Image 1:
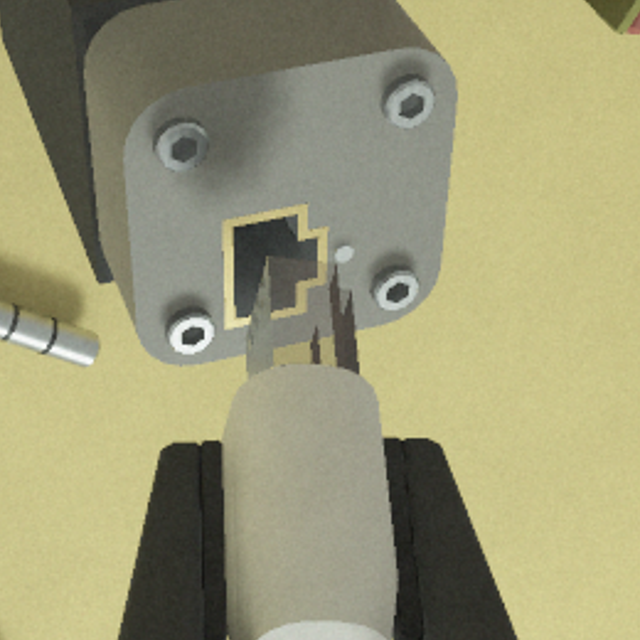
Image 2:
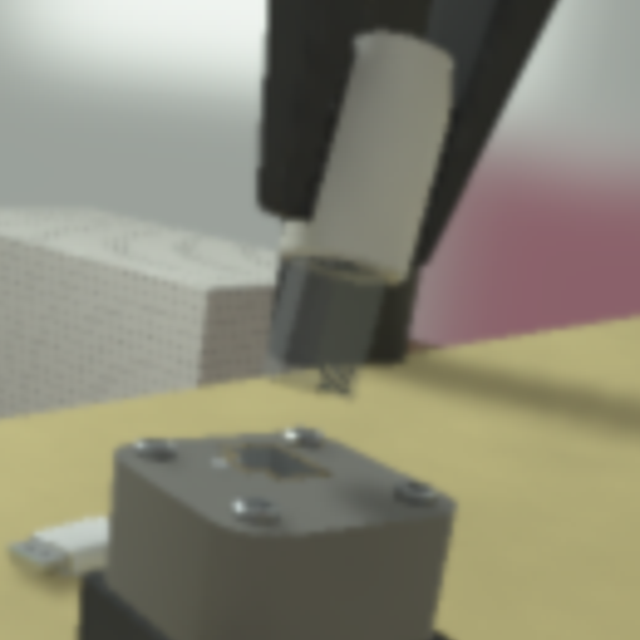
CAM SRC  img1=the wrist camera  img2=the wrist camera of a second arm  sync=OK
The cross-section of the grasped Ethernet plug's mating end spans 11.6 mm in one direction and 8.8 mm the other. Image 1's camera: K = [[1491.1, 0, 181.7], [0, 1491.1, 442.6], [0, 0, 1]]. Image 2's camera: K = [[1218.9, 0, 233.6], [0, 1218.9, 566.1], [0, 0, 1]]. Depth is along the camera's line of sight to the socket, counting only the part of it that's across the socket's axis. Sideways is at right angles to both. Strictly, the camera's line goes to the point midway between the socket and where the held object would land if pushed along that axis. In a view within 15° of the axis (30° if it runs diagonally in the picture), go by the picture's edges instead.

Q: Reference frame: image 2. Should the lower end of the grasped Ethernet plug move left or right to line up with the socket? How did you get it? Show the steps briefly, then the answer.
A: Tip at (307, 391), socket at (276, 460)
Gap along the axis ≈ 9.9 mm
Pushed straight in, it lands at (296, 468)
Its miss has a component of 21.5 px right
Scale that way ≈ 8.0 px/mm
Offset = 21.5 / 8.0 = 2.7 mm
Answer: Left
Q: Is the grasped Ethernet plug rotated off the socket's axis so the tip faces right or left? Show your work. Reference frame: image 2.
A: Tip at (307, 391)
30 mm back along its center line: (372, 143)
If it were straight, that would be at (343, 129)
The difference has a component of 32.5 px right
At about 8.69 px/mm, that's 32.5 / 8.69 = 3.7 mm
Its rear end leans asin(3.7 / 30) = 7° that way, so its tip points left
Answer: Left
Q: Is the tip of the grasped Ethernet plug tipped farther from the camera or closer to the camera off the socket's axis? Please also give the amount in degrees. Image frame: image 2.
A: 16° closer
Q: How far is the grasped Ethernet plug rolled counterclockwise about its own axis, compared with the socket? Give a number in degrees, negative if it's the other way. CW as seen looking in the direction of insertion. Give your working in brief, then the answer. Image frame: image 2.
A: Across its tip, its midline runs from (276, 382) to (337, 399)
Matched to the socket, that would run from (279, 382) to (334, 399)
So it's rolled about 10° clockwise
Answer: -10
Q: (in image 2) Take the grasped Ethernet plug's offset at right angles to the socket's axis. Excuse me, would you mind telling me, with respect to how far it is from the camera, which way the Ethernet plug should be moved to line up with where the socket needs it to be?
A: Farther from the camera
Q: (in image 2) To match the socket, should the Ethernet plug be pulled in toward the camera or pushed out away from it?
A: Pushed out
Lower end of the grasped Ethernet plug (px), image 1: (289, 299)
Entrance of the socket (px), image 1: (265, 267)
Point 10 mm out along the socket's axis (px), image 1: (297, 326)
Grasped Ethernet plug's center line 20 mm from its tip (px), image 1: (300, 464)
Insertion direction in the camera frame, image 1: [-0.27, -0.66, 0.70]
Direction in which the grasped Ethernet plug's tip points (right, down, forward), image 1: [0.00, -0.79, 0.61]
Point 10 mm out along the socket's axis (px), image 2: (286, 383)
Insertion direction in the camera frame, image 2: [-0.11, 0.92, 0.37]
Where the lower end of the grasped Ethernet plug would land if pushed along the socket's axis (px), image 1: (258, 242)
